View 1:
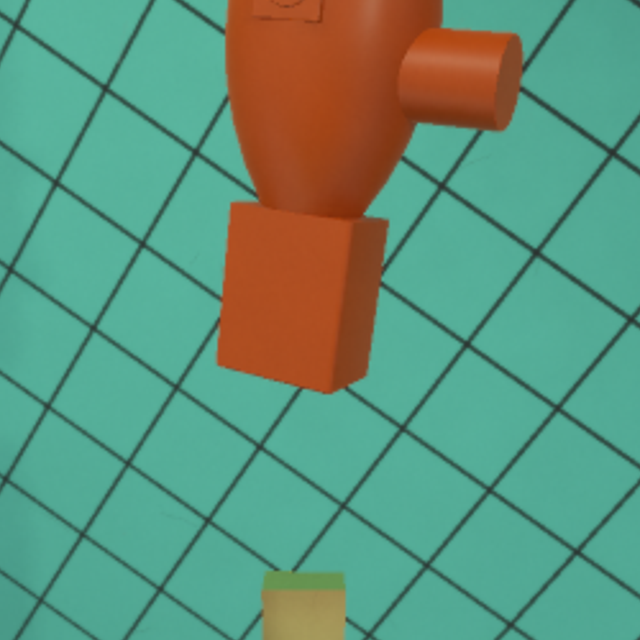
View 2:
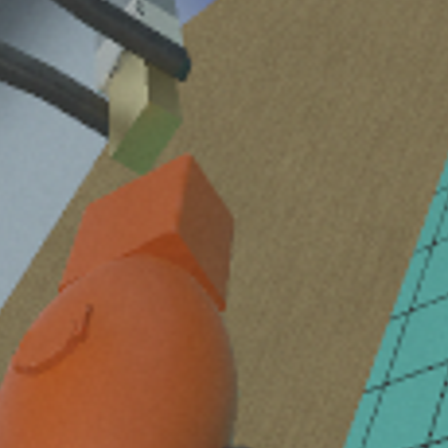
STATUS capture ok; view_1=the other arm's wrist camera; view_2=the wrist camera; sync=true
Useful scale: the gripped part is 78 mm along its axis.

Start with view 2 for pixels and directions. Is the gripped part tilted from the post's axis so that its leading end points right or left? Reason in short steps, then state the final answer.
Leading end at (160, 214)
30 mm back along its center line: (129, 350)
If it were straight, that would be at (173, 340)
The difference has a component of 44.5 px left
At about 9.5 px/mm, that's 44.5 / 9.5 = 4.7 mm
Its back end leans asin(4.7 / 30) = 9° that way, so its leading end points right
=> right
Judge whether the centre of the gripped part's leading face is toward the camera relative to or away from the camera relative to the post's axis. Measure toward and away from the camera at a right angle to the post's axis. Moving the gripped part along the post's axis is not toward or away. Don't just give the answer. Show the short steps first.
View 2: leading end at (160, 214), post at (146, 139)
View 1: leading end at (292, 371), post at (304, 580)
Let g be the gap along the axis, d the offset away from view 2's camera, and s the offset to the right in view 2
s ≈ 0.8 mm
In view 2 it looks 9.6 mm out along the axis: 0.38 g + 0.92 d - 0.01 s = 9.6
In view 1 it looks 25.5 mm out along the axis: 0.92 g + 0.23 d + 0.32 s = 25.5
Solving: g = 27.7 mm, d = -1.0 mm
=> toward
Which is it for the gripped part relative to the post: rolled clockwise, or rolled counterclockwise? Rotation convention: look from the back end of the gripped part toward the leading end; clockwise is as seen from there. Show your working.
Across its leading end, its midline runs from (107, 241) to (214, 186)
Matched to the post, that would run from (126, 259) to (194, 167)
So it's rolled about 25° clockwise
=> clockwise
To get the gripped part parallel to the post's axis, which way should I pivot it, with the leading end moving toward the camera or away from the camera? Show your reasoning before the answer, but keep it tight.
If it were straight, the gripped part would be seen about 26° from end-on
It's seen about 29° from end-on
Its back end leans 29 - 26 = 3° away from the camera, so its leading end points toward the camera
=> away
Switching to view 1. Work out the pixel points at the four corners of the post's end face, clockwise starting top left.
(265, 571), (344, 571), (345, 590), (261, 590)
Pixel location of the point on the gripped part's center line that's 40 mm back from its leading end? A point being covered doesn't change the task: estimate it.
(332, 29)
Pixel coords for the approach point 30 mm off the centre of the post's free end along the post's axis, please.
(303, 353)
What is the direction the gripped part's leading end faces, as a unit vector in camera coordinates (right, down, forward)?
[-0.12, 0.95, 0.28]
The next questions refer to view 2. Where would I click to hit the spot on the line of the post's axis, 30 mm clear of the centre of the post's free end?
(155, 231)
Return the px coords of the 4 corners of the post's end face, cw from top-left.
(148, 100), (183, 121), (144, 177), (110, 157)
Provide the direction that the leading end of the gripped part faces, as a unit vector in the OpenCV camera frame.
[0.11, -0.33, 0.94]
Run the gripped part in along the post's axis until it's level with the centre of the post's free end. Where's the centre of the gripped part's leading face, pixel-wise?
(151, 131)
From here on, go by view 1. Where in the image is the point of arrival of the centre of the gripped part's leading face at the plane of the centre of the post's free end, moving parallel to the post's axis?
(293, 580)
